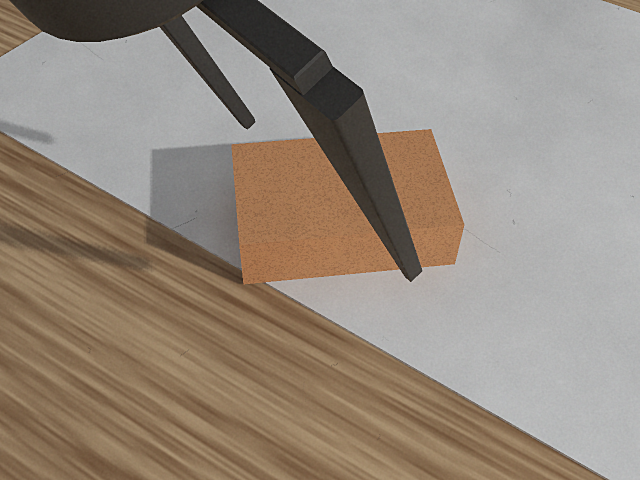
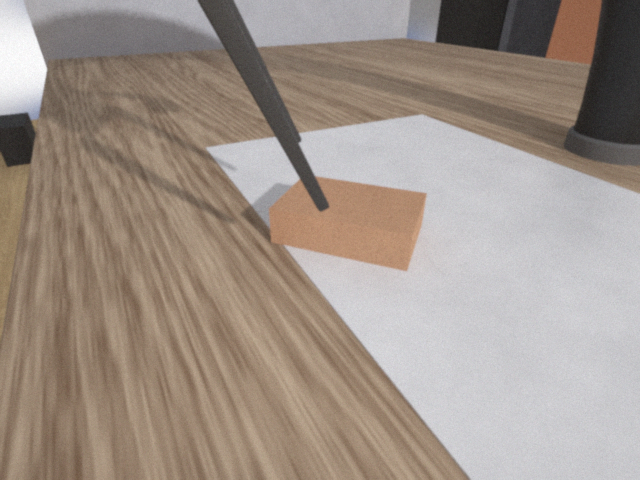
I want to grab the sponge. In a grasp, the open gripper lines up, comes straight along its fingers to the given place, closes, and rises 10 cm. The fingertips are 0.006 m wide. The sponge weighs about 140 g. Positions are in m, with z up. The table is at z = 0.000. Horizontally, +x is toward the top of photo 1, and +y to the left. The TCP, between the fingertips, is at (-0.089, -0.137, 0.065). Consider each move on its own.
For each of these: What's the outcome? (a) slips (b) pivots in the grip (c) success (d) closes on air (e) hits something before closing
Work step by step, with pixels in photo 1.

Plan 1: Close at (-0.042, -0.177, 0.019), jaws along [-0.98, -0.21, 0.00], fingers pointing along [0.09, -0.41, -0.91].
Open fingertips: (379, 125) and (438, 270)
Their height above the table: 0.019 m
Way in: clear.
The fingers overlap it by 0.012 m from their tips.
Width at the pads: 0.064 m
Once gripped, the pads press on it about 5° from head-on.
Weight: about 140 g
Center of mass: (341, 203)
The pads can hold that.
Answer: c

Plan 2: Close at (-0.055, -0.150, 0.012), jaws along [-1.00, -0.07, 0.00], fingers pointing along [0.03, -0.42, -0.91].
Open fingertips: (340, 150) and (360, 306)
Their height above the table: 0.012 m
Way in: clear.
The fingers overlap it by 0.019 m from their tips.
Width at the pads: 0.064 m
Once gripped, the pads press on it head-on.
Weight: about 140 g
Center of mass: (341, 203)
The pads can hold that.
Answer: c

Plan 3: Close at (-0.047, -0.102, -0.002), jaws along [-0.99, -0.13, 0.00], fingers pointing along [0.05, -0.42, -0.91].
Open fingertips: (245, 159) and (258, 309)
Their height above the table: -0.002 m
Way in: a finger hits the table at (250, 311).
Answer: e

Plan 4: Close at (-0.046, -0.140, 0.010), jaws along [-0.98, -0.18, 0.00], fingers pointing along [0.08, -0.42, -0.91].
Open fingertips: (311, 142) and (350, 290)
Their height above the table: 0.010 m
Way in: clear.
The fingers overlap it by 0.021 m from their tips.
Width at the pads: 0.064 m
Once gripped, the pads press on it head-on.
Weight: about 140 g
Center of mass: (341, 203)
The pads can hold that.
Answer: c

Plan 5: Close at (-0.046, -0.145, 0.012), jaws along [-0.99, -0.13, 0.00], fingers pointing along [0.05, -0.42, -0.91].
Open fingertips: (326, 137) and (355, 287)
Their height above the table: 0.012 m
Way in: clear.
The fingers overlap it by 0.018 m from their tips.
Width at the pads: 0.063 m
Once gripped, the pads press on it head-on.
Weight: about 140 g
Center of mass: (341, 203)
The pads can hold that.
Answer: c

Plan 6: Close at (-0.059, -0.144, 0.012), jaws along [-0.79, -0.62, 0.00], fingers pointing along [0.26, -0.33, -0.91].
Open fingertips: (275, 169) and (408, 294)
Their height above the table: 0.012 m
Way in: a finger hits the sponge at (257, 153).
Answer: e

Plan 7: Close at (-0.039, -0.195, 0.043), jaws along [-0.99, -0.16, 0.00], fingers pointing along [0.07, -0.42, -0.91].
Open fingertips: (424, 83) and (485, 229)
Their height above the table: 0.043 m
Way in: clear.
Between the pads: nothing. They close 0.033 m to the side of it.
Answer: d

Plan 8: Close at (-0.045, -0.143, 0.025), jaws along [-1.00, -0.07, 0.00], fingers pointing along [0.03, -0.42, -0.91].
Open fingertips: (328, 117) and (347, 268)
Their height above the table: 0.025 m
Way in: clear.
The fingers overlap it by 0.004 m from their tips.
Width at the pads: 0.064 m
Once gripped, the pads press on it head-on.
Weight: about 140 g
Center of mass: (341, 203)
The pads can hold that.
Answer: c
